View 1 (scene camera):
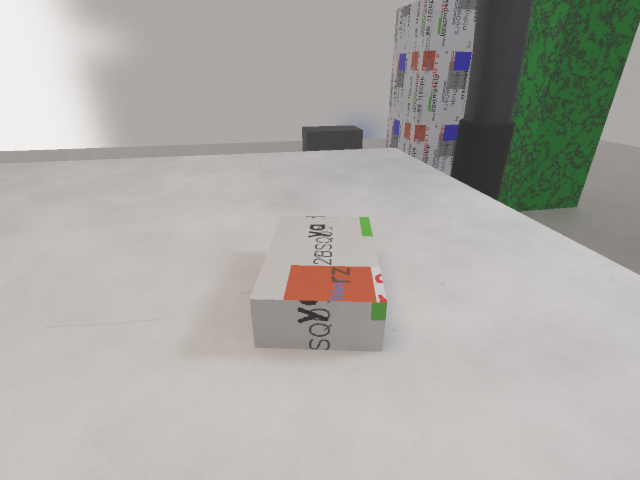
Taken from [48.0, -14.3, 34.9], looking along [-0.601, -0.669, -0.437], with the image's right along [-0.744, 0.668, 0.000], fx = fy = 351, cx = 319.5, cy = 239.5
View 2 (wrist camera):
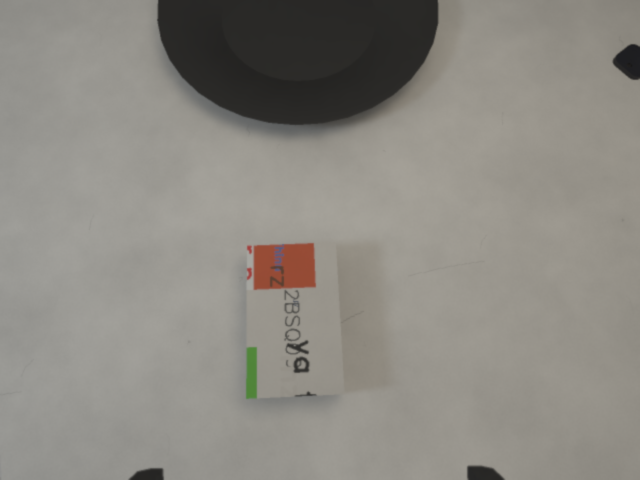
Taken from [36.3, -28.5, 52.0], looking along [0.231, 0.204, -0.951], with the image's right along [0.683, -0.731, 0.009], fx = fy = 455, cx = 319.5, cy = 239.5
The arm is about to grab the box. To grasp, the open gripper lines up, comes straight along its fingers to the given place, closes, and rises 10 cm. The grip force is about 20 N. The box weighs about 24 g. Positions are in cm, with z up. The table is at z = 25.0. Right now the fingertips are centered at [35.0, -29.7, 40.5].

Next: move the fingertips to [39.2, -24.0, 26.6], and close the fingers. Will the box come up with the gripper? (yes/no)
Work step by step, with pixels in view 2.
Open fingertips: [231, 292] and [354, 292]
Their height above the table: 1.6 cm
Way in: clear.
The fingers overlap it by 0.9 cm from their tips.
Width at the pads: 5.0 cm
Once gripped, the pads press on it head-on.
Weight: about 24 g
Center of mass: [294, 319]
The pads can hold that.
Answer: yes

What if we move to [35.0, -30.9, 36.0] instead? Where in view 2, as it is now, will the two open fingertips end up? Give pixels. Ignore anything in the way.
[233, 478] and [452, 476]

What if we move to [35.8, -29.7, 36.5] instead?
[223, 430] and [443, 428]

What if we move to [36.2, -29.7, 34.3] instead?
[244, 415] and [434, 414]
